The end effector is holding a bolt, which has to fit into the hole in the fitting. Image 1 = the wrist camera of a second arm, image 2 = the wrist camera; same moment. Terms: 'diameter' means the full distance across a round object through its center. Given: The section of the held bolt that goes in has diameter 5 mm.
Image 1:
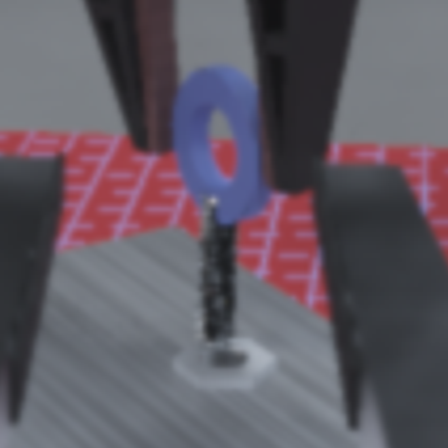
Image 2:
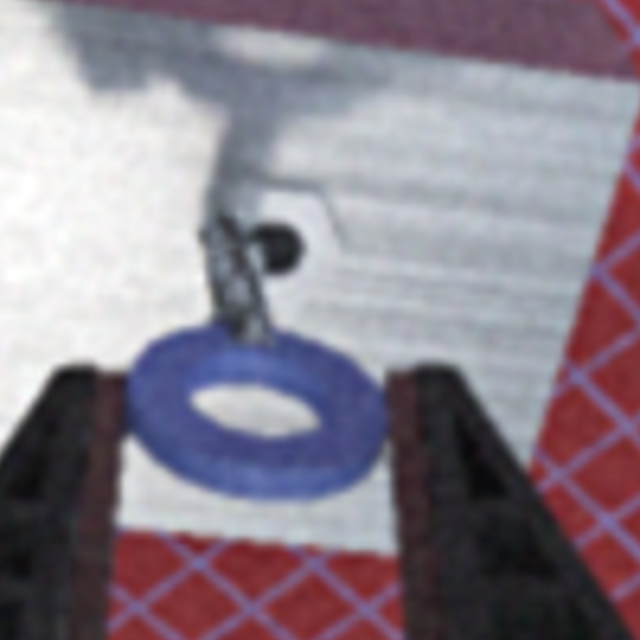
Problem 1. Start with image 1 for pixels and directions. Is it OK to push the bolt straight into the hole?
No. Shift the bolt 1.2 mm right and 4.2 mm to the near side. Then guide it straight in.

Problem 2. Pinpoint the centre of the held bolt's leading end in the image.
(215, 337)

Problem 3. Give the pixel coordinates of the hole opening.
(224, 357)

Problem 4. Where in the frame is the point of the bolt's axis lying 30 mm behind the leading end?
(223, 114)

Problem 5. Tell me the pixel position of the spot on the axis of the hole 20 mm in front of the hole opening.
(225, 208)

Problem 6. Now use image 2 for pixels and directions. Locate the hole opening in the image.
(271, 250)

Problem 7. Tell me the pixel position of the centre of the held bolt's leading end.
(226, 236)

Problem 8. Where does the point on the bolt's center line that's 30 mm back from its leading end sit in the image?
(261, 440)

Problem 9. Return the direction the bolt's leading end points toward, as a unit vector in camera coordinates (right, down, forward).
[-0.10, -0.49, 0.87]

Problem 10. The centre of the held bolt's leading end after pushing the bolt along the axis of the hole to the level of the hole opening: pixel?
(225, 231)

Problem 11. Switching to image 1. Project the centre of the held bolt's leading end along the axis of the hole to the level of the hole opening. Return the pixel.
(215, 343)
